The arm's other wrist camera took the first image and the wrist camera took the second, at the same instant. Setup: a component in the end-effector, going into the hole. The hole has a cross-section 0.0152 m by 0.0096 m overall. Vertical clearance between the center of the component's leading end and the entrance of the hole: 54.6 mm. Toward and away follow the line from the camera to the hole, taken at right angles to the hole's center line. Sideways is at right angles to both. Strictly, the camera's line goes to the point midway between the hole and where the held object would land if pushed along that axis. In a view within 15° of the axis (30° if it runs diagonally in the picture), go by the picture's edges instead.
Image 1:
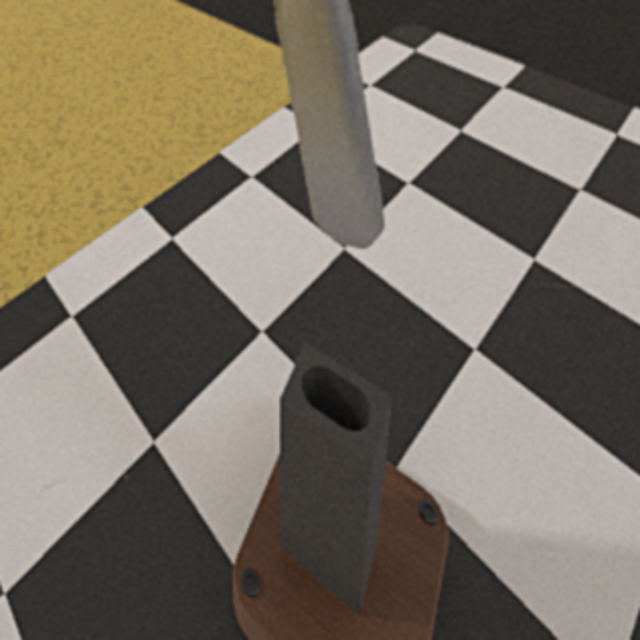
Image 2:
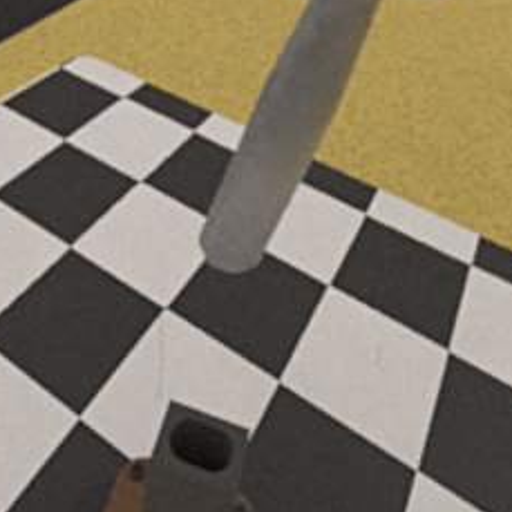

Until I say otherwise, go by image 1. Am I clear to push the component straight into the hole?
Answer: Not yet. Swing the component's top 10 degrees right and 4 degrees to the near side, pivoting on its leading end. Turn it 6 degrees clockwise, as seen from its top. Shift the component 1 mm left and 5 mm to the far side. Then push it straight in.
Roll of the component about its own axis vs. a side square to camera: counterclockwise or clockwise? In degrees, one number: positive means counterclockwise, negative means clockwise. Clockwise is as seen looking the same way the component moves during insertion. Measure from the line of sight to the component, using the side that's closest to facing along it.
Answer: -20
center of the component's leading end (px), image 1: (351, 237)
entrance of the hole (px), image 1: (335, 397)
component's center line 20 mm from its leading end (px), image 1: (334, 142)
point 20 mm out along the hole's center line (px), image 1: (338, 336)
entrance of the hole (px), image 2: (201, 444)
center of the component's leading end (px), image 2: (223, 260)
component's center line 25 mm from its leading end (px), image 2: (264, 173)
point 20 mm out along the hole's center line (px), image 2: (210, 391)
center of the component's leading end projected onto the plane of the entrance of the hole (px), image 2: (195, 421)
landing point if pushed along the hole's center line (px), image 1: (340, 424)
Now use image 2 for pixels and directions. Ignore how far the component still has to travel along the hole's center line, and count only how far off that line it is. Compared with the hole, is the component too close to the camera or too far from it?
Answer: Too far
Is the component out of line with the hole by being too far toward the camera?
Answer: No
